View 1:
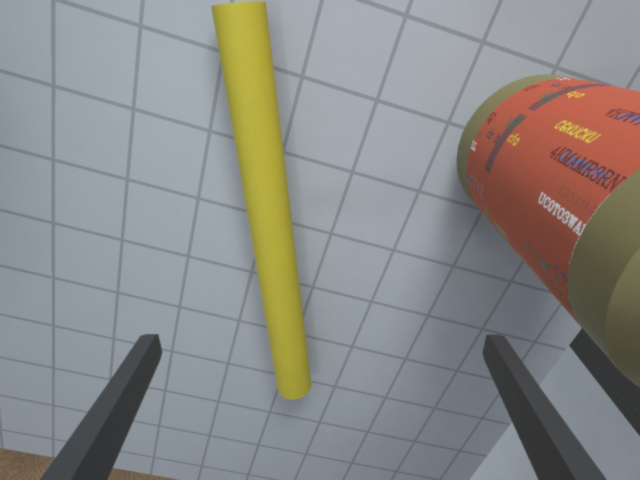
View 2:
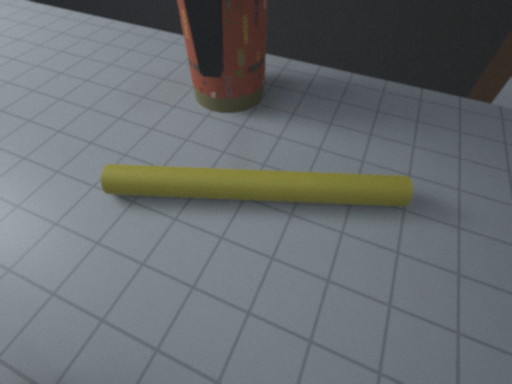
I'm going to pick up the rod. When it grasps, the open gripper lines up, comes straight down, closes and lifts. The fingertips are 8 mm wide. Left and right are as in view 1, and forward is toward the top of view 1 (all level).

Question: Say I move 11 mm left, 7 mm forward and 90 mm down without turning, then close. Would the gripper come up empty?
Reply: No

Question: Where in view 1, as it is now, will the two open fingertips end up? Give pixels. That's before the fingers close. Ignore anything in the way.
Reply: [200, 199] and [393, 199]

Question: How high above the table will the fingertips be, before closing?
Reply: 11 mm

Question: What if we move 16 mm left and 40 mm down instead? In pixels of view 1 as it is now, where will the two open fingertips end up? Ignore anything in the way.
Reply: [154, 267] and [400, 267]

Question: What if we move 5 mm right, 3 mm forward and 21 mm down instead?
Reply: [199, 290] and [479, 290]

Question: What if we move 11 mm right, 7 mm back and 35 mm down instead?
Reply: [228, 291] and [478, 292]

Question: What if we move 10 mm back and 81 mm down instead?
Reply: [224, 239] and [418, 240]
